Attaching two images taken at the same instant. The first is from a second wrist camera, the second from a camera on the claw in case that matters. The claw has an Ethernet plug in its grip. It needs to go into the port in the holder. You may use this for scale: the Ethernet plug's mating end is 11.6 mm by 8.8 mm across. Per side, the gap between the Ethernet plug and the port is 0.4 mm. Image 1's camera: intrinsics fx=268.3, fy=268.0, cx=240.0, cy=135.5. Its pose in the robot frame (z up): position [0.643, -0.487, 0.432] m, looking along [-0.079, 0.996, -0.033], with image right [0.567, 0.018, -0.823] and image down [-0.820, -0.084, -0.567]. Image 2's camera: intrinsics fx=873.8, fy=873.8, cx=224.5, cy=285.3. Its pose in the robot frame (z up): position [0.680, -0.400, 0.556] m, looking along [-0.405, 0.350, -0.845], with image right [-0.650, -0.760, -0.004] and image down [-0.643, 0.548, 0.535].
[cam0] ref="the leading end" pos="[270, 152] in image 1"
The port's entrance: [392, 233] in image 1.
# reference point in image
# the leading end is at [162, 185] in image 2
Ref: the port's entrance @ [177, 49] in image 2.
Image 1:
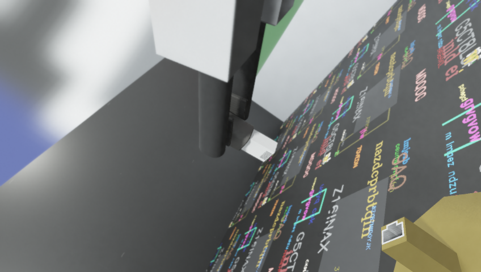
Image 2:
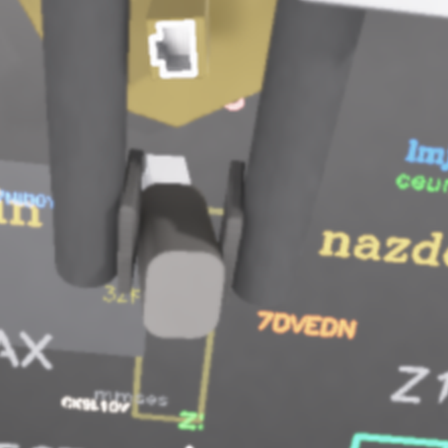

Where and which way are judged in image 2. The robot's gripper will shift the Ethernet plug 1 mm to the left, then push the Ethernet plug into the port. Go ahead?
Not yet. Tilt the Ethernet plug's rear end 8 degrees to the left and 3 degrees further from the camera, pivoting on its leading end. Twist it 9 degrees anticlockwise, as seen from its rear end. Then make that move, and slide it straight in.
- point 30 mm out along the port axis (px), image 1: [347, 202]
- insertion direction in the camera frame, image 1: [0.82, 0.57, 0.03]
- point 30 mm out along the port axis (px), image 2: [170, 89]
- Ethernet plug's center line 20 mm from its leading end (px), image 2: [172, 234]
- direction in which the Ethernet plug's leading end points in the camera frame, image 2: [-0.14, -0.51, 0.85]
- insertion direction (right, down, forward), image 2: [0.00, -0.54, 0.84]
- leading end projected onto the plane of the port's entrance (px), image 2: [182, 52]
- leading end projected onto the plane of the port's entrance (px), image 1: [391, 235]
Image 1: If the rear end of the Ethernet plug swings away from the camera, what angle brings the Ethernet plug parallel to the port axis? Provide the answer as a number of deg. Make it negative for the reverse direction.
7
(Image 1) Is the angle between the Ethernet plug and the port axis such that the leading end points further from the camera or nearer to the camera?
further
